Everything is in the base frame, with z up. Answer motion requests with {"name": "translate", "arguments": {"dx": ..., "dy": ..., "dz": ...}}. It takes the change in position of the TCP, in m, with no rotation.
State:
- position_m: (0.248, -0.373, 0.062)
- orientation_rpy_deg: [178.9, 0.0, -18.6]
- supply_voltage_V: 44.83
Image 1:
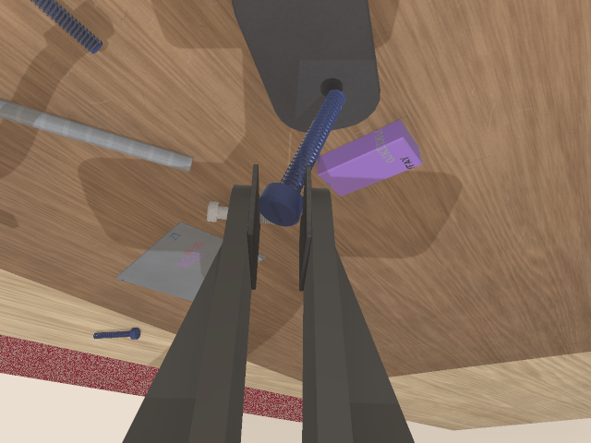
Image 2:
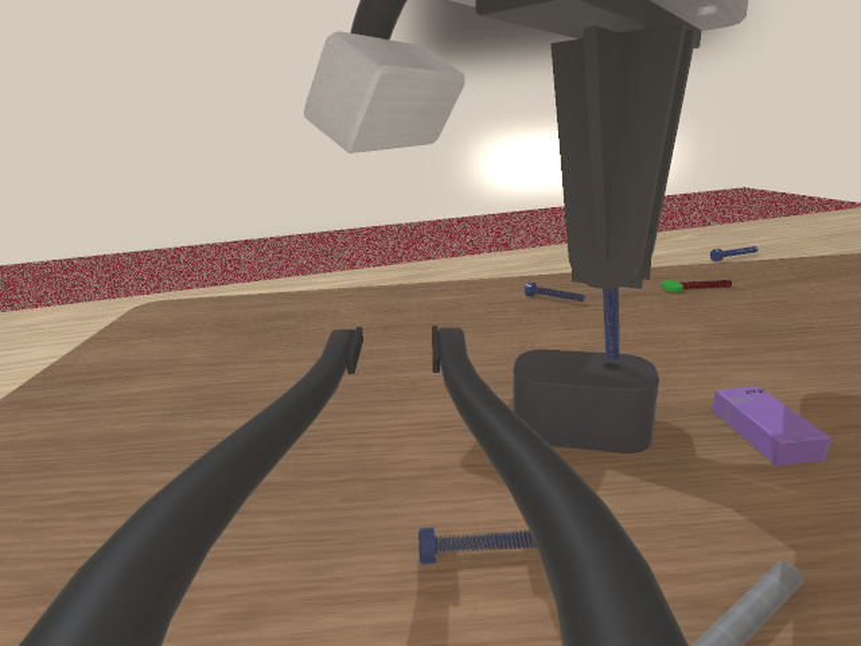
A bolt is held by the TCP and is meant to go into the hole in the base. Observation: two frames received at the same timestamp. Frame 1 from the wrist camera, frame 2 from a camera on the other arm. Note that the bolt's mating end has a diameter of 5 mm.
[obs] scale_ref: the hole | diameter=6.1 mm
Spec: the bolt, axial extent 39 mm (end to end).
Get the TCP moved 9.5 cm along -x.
{"name": "translate", "arguments": {"dx": -0.095, "dy": 0.000, "dz": 0.000}}
